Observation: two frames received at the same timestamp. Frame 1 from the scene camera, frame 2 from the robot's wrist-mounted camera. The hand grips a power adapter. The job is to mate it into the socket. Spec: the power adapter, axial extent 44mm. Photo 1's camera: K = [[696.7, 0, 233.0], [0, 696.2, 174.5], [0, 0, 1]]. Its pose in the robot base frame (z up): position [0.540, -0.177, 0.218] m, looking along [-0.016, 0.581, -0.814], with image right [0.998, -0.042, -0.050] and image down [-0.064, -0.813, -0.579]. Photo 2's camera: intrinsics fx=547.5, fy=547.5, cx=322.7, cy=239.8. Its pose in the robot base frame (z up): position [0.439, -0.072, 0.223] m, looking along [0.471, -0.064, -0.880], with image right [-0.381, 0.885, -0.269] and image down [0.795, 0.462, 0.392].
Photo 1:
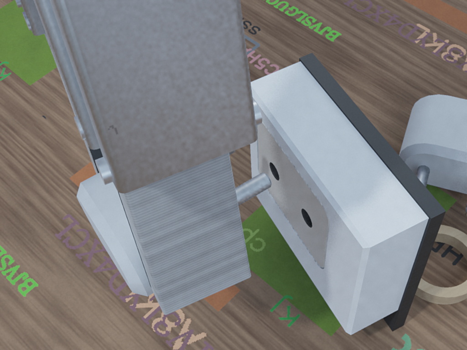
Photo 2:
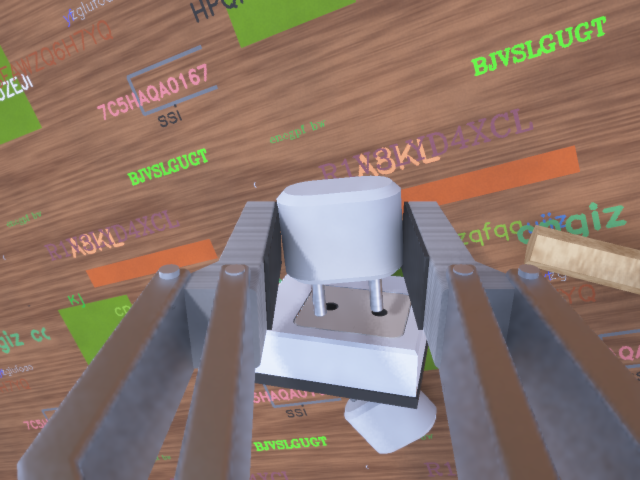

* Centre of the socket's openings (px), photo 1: (290, 194)
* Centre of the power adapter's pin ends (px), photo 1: (249, 161)
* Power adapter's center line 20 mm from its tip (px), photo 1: (185, 197)
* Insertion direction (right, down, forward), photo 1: [0.89, -0.40, 0.23]
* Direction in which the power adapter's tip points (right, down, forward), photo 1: [0.84, -0.48, 0.24]
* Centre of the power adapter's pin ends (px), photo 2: (348, 311)
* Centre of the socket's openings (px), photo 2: (354, 309)
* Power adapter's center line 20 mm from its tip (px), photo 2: (344, 256)
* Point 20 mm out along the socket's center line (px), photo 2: (354, 261)
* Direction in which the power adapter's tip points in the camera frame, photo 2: [0.09, 0.93, 0.34]
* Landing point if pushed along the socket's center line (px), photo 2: (349, 340)
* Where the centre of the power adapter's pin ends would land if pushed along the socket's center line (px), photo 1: (286, 144)

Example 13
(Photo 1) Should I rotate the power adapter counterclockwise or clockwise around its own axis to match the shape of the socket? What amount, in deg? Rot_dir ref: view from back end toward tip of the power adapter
15.6 degrees clockwise

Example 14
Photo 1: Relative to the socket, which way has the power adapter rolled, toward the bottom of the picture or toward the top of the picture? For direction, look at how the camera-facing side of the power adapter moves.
Up

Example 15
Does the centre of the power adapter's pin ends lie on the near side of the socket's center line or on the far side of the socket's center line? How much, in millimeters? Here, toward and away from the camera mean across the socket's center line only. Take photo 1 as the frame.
16.4 mm to the near side

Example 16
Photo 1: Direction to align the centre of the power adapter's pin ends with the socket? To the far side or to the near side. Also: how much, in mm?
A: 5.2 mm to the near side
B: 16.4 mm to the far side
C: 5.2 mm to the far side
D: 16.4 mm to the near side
B

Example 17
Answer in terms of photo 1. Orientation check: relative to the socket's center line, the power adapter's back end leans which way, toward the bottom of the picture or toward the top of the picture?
Down

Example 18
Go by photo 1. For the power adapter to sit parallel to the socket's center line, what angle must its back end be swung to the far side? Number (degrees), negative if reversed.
0.5

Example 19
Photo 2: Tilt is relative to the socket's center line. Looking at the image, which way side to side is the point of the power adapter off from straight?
Right

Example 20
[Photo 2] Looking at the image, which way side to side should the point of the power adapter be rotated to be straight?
Left
